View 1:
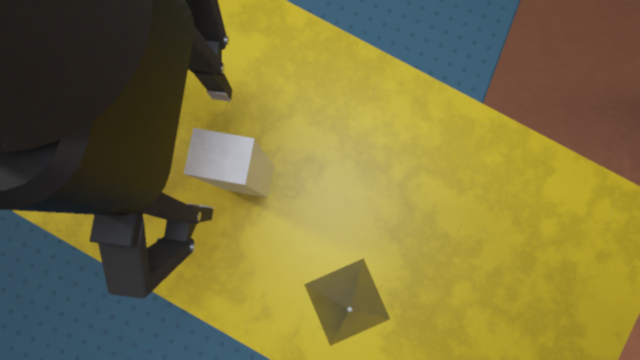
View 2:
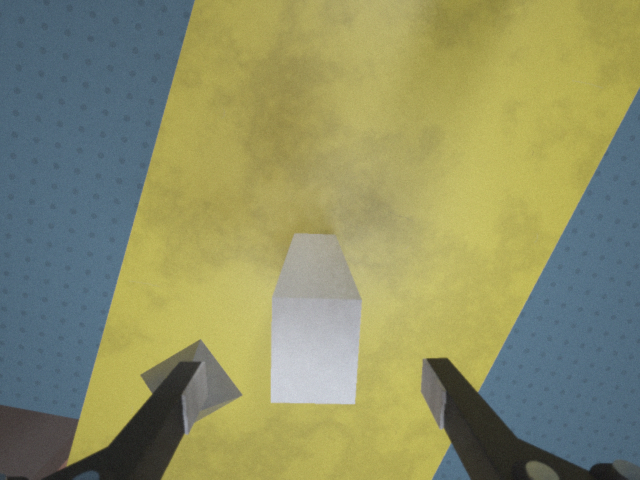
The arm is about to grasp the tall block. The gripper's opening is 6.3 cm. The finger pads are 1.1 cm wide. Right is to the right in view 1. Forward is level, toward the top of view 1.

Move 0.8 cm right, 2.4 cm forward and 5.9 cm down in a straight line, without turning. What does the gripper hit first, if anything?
The tall block
